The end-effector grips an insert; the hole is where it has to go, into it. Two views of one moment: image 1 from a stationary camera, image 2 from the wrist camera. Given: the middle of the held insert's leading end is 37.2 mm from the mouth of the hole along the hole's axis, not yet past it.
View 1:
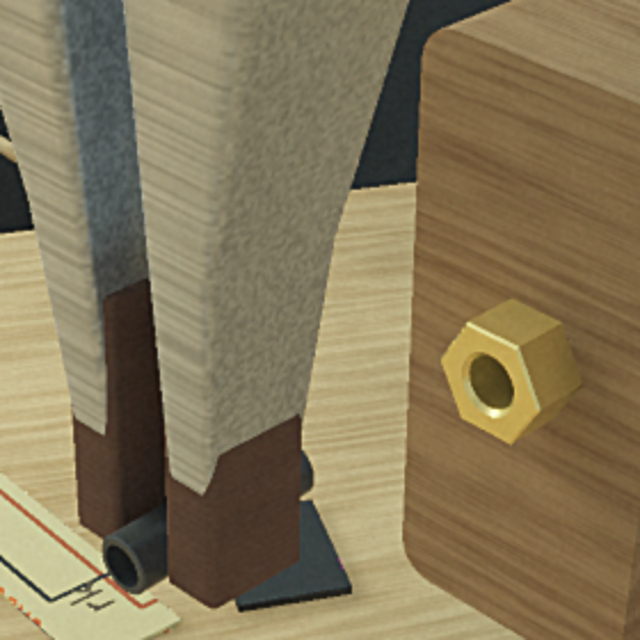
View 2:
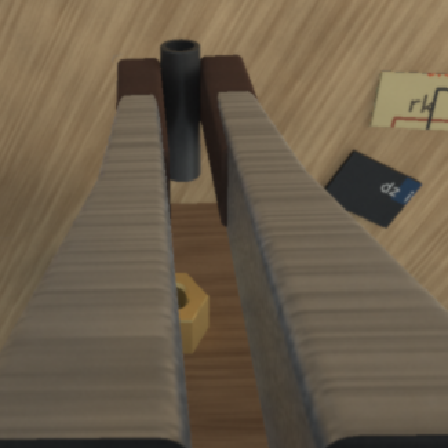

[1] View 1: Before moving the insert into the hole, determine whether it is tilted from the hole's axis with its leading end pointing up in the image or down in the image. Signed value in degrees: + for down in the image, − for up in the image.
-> -1

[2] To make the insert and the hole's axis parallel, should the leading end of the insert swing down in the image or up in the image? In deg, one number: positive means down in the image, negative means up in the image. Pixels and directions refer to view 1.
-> 1

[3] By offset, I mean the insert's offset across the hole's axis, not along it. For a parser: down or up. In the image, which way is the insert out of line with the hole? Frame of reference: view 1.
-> up

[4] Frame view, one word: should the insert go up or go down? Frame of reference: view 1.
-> down
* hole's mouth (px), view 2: (169, 295)
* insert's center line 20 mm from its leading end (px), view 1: (183, 530)
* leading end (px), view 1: (292, 465)
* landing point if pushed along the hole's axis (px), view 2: (183, 301)
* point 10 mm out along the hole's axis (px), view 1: (442, 410)
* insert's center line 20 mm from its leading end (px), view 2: (180, 91)
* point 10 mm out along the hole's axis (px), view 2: (168, 263)
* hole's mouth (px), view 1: (488, 384)
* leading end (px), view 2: (181, 171)
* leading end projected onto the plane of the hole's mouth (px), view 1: (471, 364)
